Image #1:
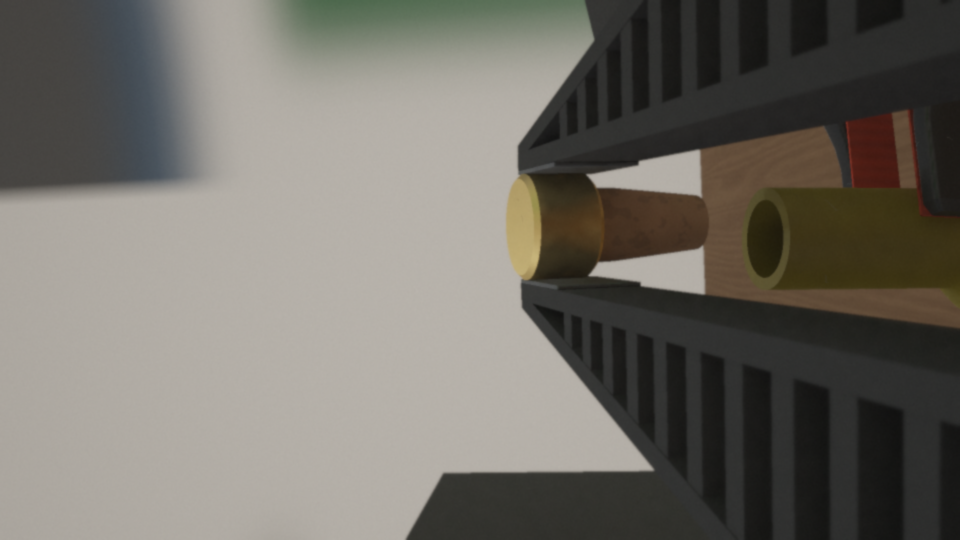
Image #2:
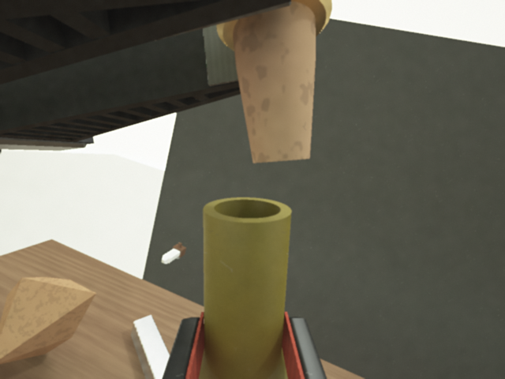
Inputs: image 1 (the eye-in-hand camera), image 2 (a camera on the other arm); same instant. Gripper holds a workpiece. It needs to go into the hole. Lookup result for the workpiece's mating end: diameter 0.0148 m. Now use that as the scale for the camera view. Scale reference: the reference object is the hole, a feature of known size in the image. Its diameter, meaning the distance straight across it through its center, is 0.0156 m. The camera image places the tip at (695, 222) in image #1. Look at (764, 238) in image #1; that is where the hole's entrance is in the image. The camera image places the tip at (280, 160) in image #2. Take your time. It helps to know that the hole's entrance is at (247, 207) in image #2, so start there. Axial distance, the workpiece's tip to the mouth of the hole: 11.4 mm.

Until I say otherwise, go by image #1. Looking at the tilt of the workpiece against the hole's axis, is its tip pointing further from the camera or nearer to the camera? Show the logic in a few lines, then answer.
If it were straight, the workpiece would be seen about 68° from end-on
It's seen about 61° from end-on
Its back end leans 68 - 61 = 7° nearer to the camera, so its tip points further from the camera
So: further
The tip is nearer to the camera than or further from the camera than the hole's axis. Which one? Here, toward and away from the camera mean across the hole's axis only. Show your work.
Image #1: tip at (695, 222), hole at (764, 238)
Image #2: tip at (280, 160), hole at (247, 207)
Let g be the gap along the axis, d the offset away from image #1's camera, and s the offset downward in image #1
s ≈ -3.4 mm
In image #1 it looks 13.5 mm out along the axis: 0.9 g + 0.44 d = 13.5
In image #2 it looks 6.4 mm across the axis (right is positive): 0.97 d + 0.24 s = 6.4
Solving: g = 11.4 mm, d = 7.4 mm
So: further
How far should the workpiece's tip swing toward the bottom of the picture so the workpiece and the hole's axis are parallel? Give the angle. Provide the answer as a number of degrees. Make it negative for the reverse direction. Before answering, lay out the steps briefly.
Tip at (695, 222)
30 mm back along its center line: (556, 226)
If it were straight, that would be at (551, 222)
The difference has a component of 4.0 px toward the bottom of the picture
At about 5.02 px/mm, that's 4.0 / 5.02 = 0.8 mm
Its back end leans asin(0.8 / 30) = 2° that way, so its tip points toward the top of the picture
So: +2
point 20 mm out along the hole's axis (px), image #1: (667, 239)
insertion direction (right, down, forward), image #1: [0.99, -0.01, 0.11]
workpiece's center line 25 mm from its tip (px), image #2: (272, 26)
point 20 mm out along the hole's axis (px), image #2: (250, 118)
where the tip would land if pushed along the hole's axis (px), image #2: (277, 214)
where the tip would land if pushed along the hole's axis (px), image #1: (747, 222)
